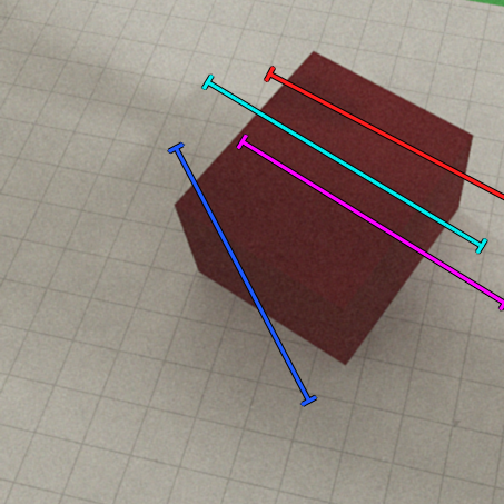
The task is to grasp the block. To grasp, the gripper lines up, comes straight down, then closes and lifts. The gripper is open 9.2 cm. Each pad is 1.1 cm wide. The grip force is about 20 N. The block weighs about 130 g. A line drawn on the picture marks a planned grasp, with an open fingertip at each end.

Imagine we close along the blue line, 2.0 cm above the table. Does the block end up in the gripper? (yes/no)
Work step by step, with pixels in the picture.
Open fingertips: [175, 147] and [308, 400]
Way in: clear.
The fingers overlap it by 2.0 cm from their tips.
They meet a corner or a slope.
That's too steep for friction to hold.
Answer: no
